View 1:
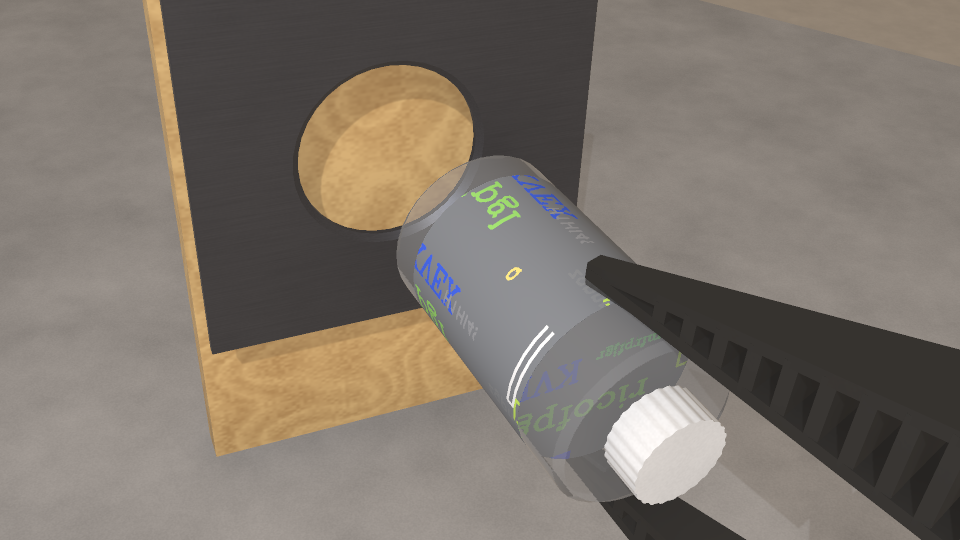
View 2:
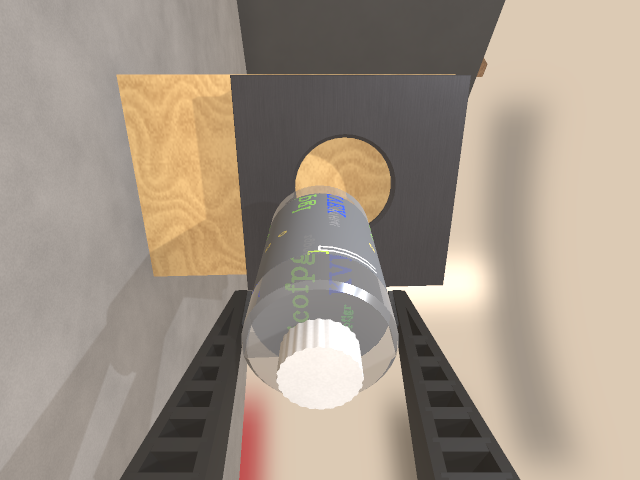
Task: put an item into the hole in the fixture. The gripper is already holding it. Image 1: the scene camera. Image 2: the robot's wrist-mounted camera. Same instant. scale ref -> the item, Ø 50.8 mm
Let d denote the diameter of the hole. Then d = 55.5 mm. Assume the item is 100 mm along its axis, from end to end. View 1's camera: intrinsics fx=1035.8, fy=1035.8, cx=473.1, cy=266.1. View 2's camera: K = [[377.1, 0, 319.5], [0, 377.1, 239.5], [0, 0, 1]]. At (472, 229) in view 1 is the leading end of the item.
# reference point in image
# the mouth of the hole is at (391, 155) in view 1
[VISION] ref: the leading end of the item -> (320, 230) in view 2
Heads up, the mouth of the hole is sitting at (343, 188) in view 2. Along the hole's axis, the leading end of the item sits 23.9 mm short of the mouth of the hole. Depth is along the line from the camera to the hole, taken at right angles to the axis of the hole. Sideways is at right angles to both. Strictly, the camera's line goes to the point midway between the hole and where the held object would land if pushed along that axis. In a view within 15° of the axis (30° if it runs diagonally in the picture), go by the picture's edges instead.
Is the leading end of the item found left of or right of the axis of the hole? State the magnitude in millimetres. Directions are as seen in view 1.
Right, 6.3 mm
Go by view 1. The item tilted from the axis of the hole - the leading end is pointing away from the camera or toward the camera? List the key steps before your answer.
If it were straight, the item would be seen about 40° from end-on
It's seen about 45° from end-on
Its tail end leans 45 - 40 = 5° away from the camera, so its leading end points toward the camera
=> Toward
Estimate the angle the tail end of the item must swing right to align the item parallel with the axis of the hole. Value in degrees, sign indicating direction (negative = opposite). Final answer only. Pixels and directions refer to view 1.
-3
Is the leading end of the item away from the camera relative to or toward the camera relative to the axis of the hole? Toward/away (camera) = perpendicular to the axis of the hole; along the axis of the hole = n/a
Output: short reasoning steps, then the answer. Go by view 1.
View 1: leading end at (472, 229), hole at (391, 155)
View 2: leading end at (320, 230), hole at (343, 188)
Let g be the gap along the axis, d the offset away from view 1's camera, and s the offset to the right in view 1
s ≈ 6.3 mm
In view 1 it looks 30.9 mm out along the axis: 0.55 g + 0.83 d - 0.02 s = 30.9
In view 2 it looks -20.5 mm across the axis (right is positive): -0.99 d + 0.11 s = -20.5
Solving: g = 24.1 mm, d = 21.4 mm
=> Away
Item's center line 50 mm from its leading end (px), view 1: (564, 331)
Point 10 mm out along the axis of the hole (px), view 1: (402, 171)
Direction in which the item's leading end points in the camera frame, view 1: [-0.47, -0.55, 0.69]
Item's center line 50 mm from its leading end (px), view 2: (320, 283)
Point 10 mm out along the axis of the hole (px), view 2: (345, 192)
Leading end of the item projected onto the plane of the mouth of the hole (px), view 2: (317, 216)
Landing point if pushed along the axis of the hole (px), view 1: (442, 189)
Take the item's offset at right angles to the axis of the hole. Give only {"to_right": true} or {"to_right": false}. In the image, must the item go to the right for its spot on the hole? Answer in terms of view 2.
{"to_right": true}
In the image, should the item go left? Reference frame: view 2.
No
